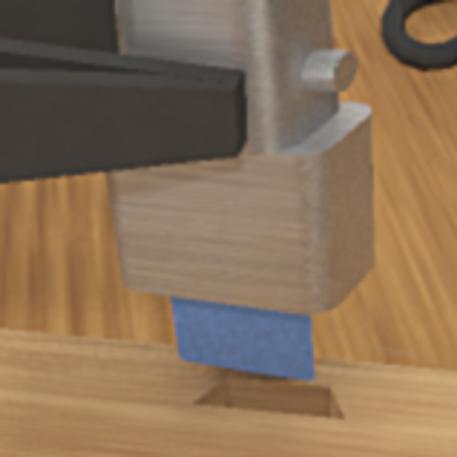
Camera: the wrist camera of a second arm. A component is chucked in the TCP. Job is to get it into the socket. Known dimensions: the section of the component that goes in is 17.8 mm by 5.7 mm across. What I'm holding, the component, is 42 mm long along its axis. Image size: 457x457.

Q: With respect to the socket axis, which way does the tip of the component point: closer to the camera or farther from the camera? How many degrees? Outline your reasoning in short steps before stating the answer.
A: If it were straight, the component would be seen about 57° from end-on
It's seen about 63° from end-on
Its upper end leans 63 - 57 = 6° farther from the camera, so its tip points closer to the camera
=> closer, 6 degrees
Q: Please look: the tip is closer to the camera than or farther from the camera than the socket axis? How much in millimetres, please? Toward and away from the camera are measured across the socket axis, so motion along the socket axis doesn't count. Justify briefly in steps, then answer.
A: Tip at [256, 360], socket at [273, 396]
Gap along the axis ≈ 2.0 mm
Pushed straight in, it lands at [257, 374]
Its miss has a component of 22.7 px farther from the camera
Scale that way ≈ 4.86 px/mm
Offset = 22.7 / 4.86 = 4.7 mm
=> farther, 4.7 mm
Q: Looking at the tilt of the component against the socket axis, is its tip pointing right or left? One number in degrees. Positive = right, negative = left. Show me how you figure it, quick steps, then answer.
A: Tip at [256, 360]
30 mm back along its center line: [232, 97]
If it were straight, that would be at [240, 109]
The difference has a component of 7.8 px left
At about 9.68 px/mm, that's 7.8 / 9.68 = 0.8 mm
Its upper end leans asin(0.8 / 30) = 2° that way, so its tip points right
=> 2
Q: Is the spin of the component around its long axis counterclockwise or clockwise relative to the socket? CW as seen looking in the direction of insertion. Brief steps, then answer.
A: Across its tip, its midline runs from [196, 351] to [318, 369]
Matched to the socket, that would run from [191, 357] to [322, 363]
So it's rolled about 12° clockwise
=> clockwise
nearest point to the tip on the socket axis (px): [272, 381]
